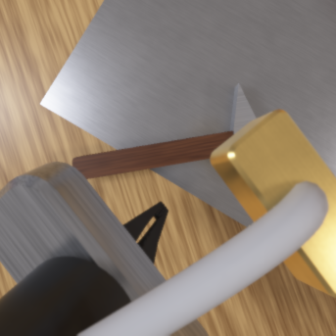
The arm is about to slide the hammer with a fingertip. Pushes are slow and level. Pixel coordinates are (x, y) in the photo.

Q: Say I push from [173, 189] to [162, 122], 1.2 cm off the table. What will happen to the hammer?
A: It slides, and turns clockwise by about 30° (seen from above).

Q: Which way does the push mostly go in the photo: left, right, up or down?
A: up
